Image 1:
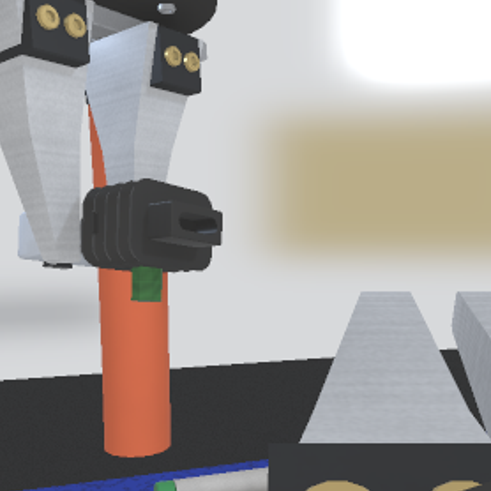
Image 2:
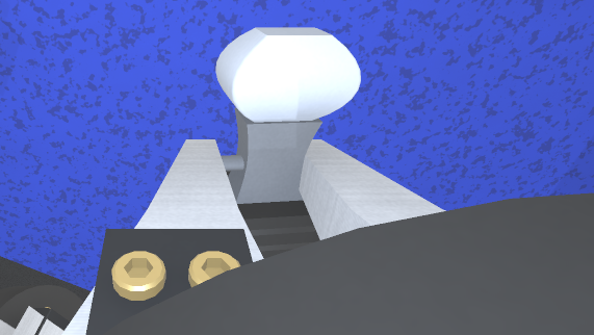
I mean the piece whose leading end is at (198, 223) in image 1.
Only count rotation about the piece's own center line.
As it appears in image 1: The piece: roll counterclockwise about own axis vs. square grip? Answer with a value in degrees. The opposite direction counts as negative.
-7.6
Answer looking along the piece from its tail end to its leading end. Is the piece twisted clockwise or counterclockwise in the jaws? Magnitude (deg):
7.6 deg counterclockwise
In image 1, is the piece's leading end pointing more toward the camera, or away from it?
toward
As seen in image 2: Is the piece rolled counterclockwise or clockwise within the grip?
counterclockwise
